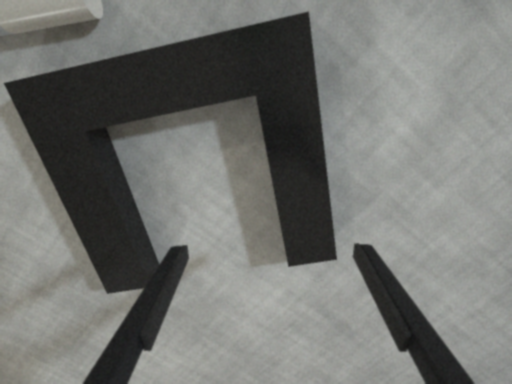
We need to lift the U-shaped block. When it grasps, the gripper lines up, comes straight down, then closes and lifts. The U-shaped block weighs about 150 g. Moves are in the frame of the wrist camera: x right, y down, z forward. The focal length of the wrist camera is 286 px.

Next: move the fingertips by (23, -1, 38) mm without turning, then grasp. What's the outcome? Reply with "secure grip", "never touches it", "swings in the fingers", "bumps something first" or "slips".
never touches it

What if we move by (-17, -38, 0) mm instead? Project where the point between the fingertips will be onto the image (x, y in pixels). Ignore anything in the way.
(223, 147)

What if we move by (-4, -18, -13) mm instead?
(260, 204)

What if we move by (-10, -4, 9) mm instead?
(244, 237)

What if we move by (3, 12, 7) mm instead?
(276, 276)

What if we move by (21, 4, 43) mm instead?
(305, 240)

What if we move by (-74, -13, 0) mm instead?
(70, 214)

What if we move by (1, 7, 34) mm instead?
(268, 251)

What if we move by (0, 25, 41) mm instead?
(266, 283)
